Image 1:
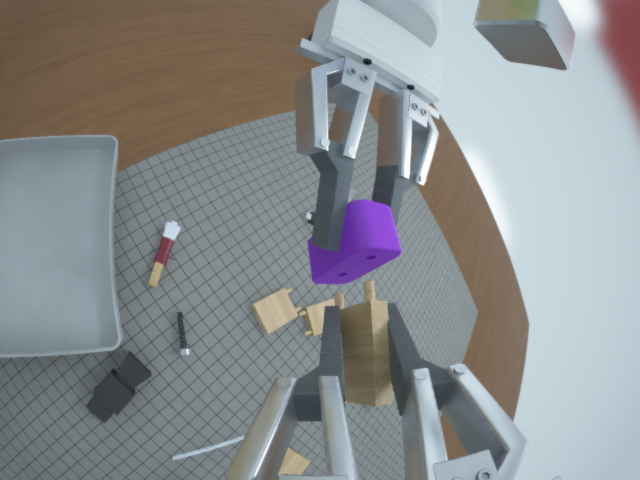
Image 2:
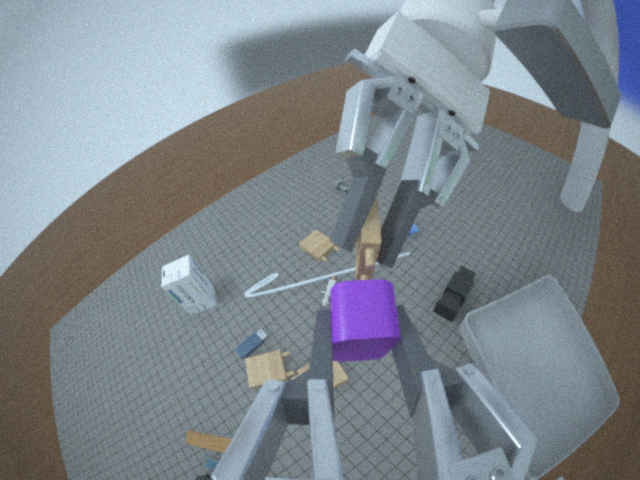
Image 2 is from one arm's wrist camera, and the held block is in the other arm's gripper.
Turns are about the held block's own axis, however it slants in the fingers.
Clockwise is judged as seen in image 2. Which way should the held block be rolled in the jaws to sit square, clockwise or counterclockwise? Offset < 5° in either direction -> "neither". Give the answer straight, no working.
Clockwise
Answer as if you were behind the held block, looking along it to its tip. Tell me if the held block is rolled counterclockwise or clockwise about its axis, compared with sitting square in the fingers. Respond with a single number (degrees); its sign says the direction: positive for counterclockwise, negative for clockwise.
-31
